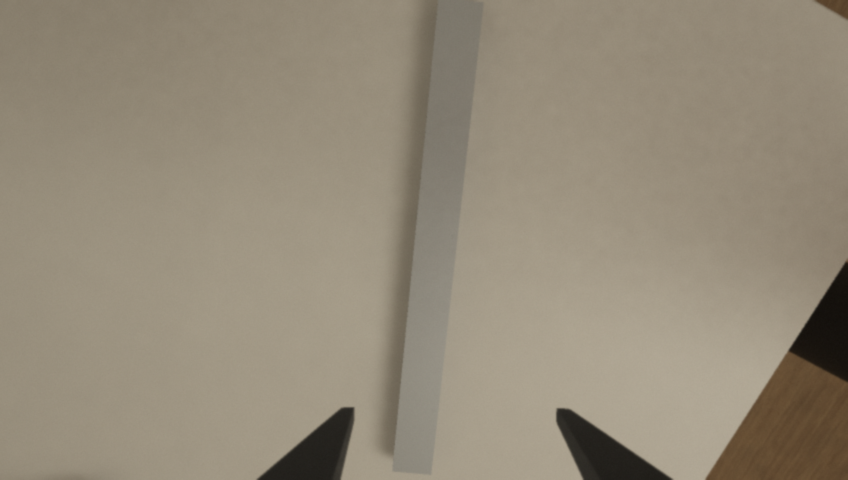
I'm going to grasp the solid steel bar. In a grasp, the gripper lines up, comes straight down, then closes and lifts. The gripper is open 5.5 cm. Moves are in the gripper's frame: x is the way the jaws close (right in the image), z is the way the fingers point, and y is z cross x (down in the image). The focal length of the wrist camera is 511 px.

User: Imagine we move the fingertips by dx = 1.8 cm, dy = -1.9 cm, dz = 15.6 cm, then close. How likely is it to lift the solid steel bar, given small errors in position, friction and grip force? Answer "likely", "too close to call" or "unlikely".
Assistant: unlikely

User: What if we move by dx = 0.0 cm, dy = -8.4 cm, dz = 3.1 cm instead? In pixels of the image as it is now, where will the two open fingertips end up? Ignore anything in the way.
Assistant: (364, 107) and (543, 109)

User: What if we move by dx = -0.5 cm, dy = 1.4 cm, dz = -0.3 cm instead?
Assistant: (334, 465) and (537, 466)

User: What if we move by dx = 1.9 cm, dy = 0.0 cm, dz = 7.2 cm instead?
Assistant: (423, 326) and (556, 327)

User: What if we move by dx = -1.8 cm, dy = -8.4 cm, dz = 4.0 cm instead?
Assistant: (309, 107) and (480, 109)

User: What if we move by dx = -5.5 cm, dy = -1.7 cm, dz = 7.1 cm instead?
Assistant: (238, 286) and (375, 287)

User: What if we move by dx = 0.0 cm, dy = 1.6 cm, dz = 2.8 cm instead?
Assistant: (365, 415) and (531, 416)
